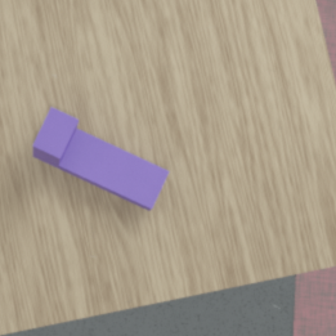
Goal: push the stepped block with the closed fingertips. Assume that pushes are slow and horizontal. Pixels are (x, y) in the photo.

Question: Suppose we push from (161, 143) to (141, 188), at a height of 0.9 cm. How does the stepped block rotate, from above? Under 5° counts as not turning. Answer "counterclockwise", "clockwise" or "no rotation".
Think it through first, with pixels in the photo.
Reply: In the photo, it goes mostly down.
The center of mass is at (85, 155).
The push's line passes right of the center of mass.
Pushing down, right of the center of mass, turns it clockwise.
Answer: clockwise
